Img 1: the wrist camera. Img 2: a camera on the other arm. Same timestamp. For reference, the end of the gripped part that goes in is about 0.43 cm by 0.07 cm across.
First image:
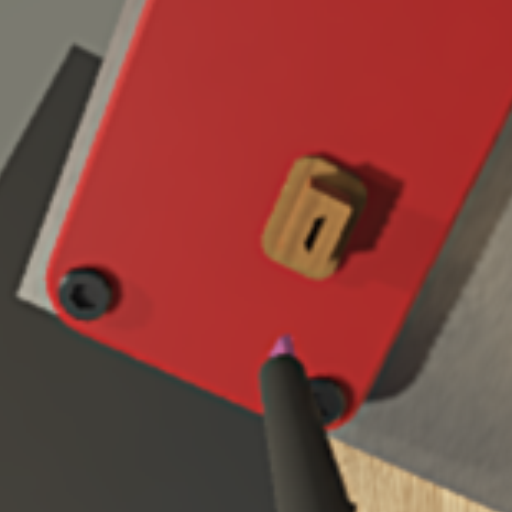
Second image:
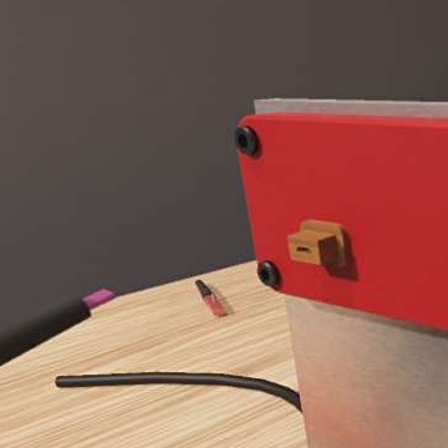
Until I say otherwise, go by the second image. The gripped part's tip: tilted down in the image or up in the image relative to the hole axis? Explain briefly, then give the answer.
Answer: Tip at [109, 292]
10 mm back along its center line: [50, 321]
If it were straight, that would be at [48, 311]
The difference has a component of 10.0 px down in the image
At about 6.6 px/mm, that's 10.0 / 6.6 = 1.5 mm
Its rear end leans asin(1.5 / 10) = 9° that way, so its tip points up in the image
Answer: up

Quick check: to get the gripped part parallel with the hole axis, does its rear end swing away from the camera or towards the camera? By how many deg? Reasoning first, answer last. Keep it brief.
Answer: If it were straight, the gripped part would be seen about 64° from end-on
It's seen about 72° from end-on
Its rear end leans 72 - 64 = 8° away from the camera, so its tip points towards the camera
Answer: 8 degrees towards

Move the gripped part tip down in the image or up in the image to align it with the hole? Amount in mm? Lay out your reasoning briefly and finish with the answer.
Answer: Tip at [109, 292], hole at [303, 250]
Gap along the axis ≈ 43.6 mm
Pushed straight in, it lands at [300, 233]
Its miss has a component of 16.5 px up in the image
Scale that way ≈ 4.66 px/mm
Offset = 16.5 / 4.66 = 3.5 mm
Answer: 3.5 mm down
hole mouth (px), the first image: [314, 233]
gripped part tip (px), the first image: [276, 351]
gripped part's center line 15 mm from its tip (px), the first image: [296, 434]
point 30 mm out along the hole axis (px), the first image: [313, 316]
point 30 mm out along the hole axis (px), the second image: [185, 289]
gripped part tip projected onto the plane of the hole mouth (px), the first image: [285, 222]

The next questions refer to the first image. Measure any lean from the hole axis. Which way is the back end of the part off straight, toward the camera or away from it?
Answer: Away from the camera, by 8°.
